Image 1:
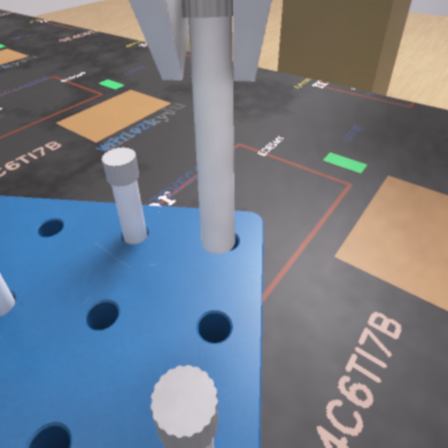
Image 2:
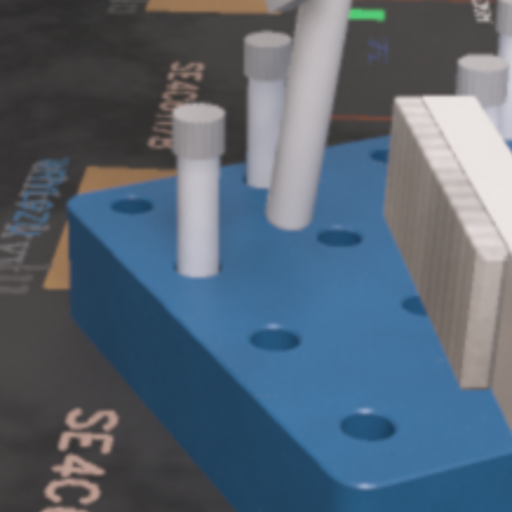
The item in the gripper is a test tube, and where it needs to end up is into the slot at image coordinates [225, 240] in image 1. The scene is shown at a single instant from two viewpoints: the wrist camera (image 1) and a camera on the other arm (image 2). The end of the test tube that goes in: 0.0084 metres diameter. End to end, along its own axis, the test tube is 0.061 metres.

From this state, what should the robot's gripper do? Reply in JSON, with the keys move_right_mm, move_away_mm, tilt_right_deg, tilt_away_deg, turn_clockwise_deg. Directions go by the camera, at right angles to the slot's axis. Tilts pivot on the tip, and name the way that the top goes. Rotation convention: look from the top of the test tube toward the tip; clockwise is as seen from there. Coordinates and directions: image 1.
{"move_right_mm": 2.1, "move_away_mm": 27.8, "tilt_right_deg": 1, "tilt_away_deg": -11, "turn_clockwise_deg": 0}
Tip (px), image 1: x=218, y=244
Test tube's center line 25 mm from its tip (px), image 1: x=214, y=152
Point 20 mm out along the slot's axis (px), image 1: x=225, y=196
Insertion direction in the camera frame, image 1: [0.04, 0.81, 0.58]
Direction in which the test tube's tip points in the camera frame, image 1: [0.04, 0.91, 0.42]
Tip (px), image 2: x=288, y=218
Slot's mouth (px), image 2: x=367, y=424
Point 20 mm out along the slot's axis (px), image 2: x=373, y=322
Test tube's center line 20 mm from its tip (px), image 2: x=304, y=123
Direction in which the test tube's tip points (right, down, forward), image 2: [-0.06, 0.85, 0.53]
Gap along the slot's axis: 27.5 mm
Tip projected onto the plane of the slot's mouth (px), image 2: x=284, y=351
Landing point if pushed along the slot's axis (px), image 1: x=219, y=309
